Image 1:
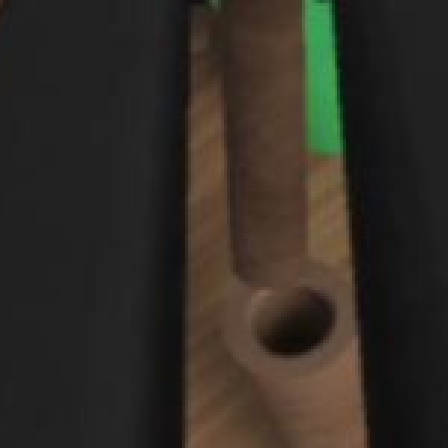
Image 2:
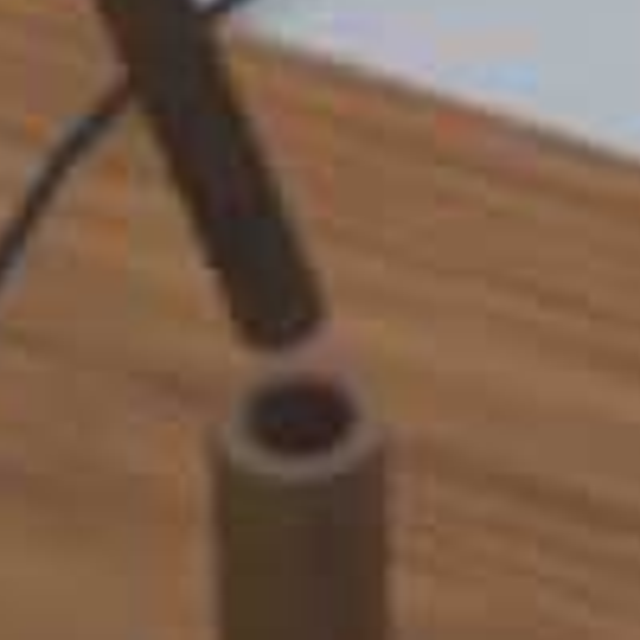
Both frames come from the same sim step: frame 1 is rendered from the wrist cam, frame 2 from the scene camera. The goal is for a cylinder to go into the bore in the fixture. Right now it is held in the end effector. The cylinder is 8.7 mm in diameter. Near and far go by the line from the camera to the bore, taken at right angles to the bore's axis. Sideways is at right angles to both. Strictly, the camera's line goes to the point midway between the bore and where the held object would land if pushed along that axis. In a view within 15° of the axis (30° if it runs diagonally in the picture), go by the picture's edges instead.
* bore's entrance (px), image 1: (290, 317)
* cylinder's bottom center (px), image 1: (269, 262)
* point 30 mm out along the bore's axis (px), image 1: (237, 194)
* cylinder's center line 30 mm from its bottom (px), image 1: (262, 63)
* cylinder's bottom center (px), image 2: (284, 321)
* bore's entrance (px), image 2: (298, 415)
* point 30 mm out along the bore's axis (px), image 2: (290, 178)
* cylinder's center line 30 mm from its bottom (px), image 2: (179, 77)
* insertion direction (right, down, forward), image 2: [0.02, 0.69, 0.72]
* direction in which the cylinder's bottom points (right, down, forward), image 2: [0.31, 0.70, 0.64]
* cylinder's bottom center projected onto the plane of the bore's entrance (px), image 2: (287, 419)
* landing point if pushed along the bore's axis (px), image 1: (289, 309)

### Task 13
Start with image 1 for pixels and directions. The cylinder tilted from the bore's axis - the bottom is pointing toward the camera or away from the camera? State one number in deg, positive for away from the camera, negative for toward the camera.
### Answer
-10.4

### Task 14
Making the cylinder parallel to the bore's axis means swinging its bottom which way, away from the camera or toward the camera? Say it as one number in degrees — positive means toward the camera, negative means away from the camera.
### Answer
-10.4

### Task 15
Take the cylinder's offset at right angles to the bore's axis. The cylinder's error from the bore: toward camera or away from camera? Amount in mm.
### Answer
Away from camera, 1.0 mm.

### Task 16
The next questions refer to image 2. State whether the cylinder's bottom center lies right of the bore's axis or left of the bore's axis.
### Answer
left
